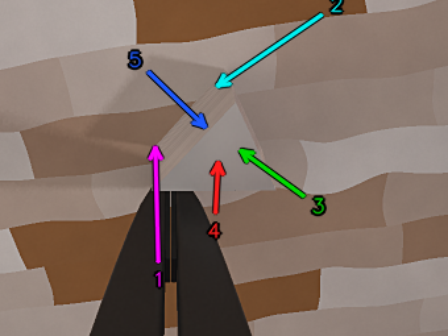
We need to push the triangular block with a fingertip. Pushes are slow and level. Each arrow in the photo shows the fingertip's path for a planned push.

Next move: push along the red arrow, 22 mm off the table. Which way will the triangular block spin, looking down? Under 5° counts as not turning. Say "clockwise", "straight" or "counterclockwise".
straight
